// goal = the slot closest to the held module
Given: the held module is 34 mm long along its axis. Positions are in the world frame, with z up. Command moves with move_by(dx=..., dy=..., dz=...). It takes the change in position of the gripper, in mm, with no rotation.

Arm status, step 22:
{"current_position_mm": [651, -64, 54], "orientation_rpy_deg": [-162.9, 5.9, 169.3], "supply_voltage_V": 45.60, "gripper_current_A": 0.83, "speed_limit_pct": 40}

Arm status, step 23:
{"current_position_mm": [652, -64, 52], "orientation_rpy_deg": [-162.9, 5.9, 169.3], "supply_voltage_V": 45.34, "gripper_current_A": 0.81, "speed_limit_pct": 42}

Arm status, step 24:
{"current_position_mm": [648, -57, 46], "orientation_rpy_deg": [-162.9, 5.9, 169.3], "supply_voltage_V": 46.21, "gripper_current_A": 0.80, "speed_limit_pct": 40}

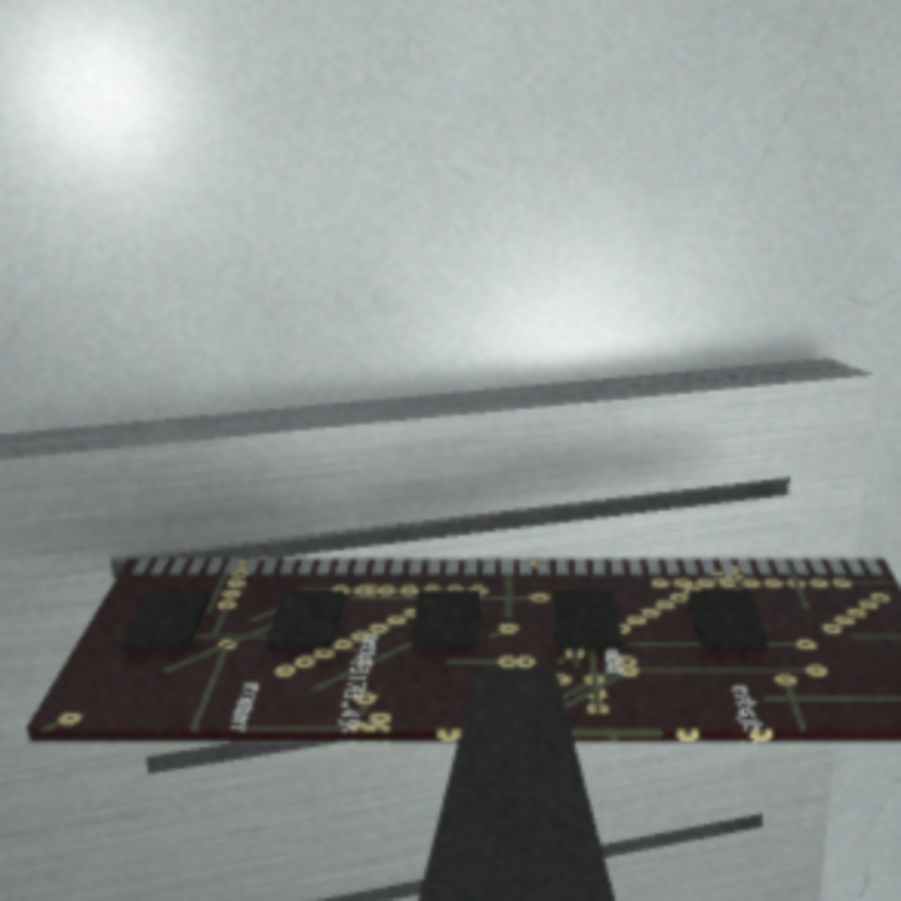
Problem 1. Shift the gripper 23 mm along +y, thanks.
move_by(dx=0, dy=23, dz=0)

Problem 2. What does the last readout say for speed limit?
40%
